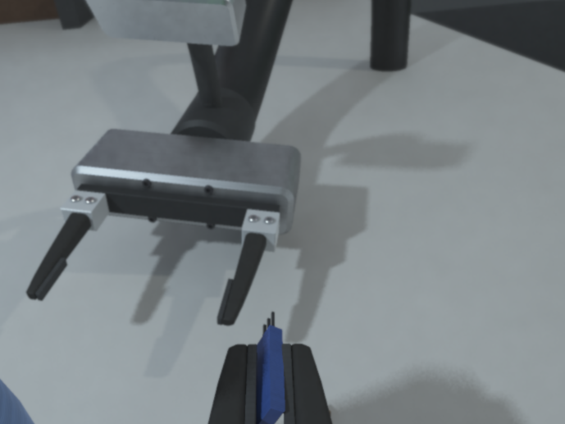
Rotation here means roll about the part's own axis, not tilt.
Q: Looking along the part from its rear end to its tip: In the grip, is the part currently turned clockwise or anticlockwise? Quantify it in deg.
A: 26 degrees clockwise
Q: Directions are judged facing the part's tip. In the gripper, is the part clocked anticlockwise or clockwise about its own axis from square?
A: anticlockwise
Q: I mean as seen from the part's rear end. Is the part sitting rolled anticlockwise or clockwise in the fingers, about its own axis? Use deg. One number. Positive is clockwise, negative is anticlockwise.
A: 26
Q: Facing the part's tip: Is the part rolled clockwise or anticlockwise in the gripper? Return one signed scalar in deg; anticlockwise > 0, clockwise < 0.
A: 26
